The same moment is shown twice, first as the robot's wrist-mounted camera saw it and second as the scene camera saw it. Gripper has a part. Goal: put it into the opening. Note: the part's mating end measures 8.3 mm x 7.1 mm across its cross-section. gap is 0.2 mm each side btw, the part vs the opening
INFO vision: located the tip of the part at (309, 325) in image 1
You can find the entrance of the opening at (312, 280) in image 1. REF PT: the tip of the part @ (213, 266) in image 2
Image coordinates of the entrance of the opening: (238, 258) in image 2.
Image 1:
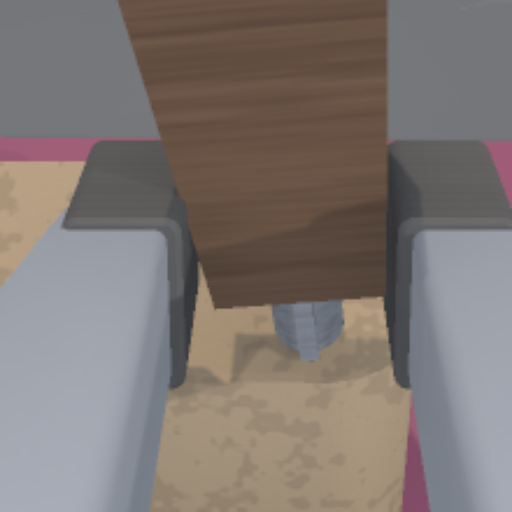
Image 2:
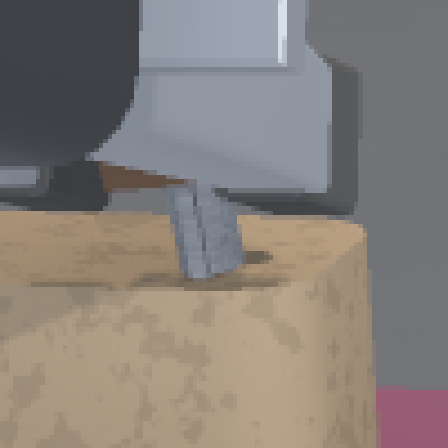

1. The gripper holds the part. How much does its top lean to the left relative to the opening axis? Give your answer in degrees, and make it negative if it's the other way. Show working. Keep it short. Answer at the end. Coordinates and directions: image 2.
Tip at (213, 266)
10 mm back along its center line: (196, 178)
If it were straight, that would be at (207, 176)
The difference has a component of 11.1 px to the left
At about 9.33 px/mm, that's 11.1 / 9.33 = 1.2 mm
Its top leans asin(1.2 / 10) = 7° that way, so its tip points to the right
So: 7

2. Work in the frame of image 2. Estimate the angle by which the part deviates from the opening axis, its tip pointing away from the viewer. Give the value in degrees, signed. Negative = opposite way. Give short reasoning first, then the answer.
If it were straight, the part would be seen about 76° from end-on
It's seen about 74° from end-on
Its top leans 76 - 74 = 2° toward the viewer, so its tip points away from the viewer
So: 2

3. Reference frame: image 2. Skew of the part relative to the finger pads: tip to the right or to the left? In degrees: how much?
6° right

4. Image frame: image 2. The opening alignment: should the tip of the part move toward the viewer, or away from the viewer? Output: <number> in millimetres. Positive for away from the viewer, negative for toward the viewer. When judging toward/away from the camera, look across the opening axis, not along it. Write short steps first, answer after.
Image 2: tip at (213, 266), opening at (238, 258)
Image 1: tip at (309, 325), opening at (312, 280)
Let g be the gap along the axis, d the offset away from image 2's camera, and s the offset to the right in image 2
s ≈ -2.8 mm
In image 2 it looks -0.7 mm out along the axis: 0.97 g + 0.24 d = -0.7
In image 1 it looks -4.6 mm out along the axis: 0.71 g + 0.66 d + 0.25 s = -4.6
Solving: g = 1.0 mm, d = -7.0 mm
So: 7.0

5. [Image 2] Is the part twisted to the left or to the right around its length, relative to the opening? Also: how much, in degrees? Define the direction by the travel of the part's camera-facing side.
1° right
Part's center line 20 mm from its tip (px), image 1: (290, 187)
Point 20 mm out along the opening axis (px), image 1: (314, 133)
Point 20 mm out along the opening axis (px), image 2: (226, 80)
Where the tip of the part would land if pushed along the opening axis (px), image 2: (213, 274)
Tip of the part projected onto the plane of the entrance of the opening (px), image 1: (309, 332)

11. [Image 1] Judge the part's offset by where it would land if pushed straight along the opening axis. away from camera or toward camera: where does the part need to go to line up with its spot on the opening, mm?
away from camera, 7.5 mm

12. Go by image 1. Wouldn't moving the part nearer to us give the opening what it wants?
No
